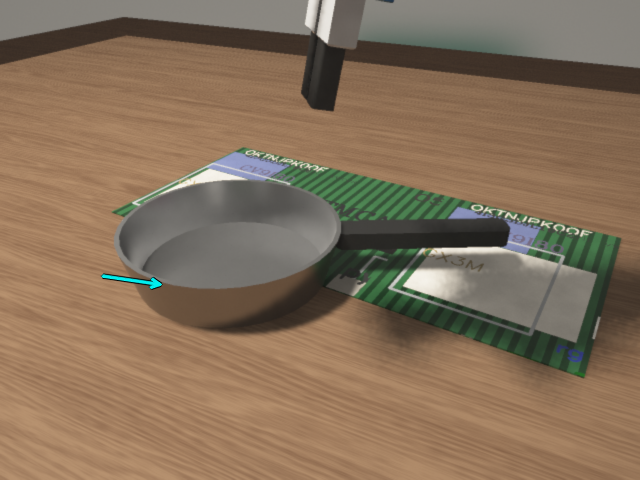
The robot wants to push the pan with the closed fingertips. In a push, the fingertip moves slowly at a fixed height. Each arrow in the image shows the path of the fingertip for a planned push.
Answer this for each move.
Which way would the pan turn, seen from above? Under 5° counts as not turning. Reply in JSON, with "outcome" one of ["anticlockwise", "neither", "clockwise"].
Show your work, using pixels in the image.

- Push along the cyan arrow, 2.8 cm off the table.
Center of mass: (244, 254)
Path: (103, 276) to (159, 284)
Looking along the push, its line passes 7.3 cm right of the center of mass.
Pushing on the right turns it counterclockwise.
Answer: {"outcome": "anticlockwise"}
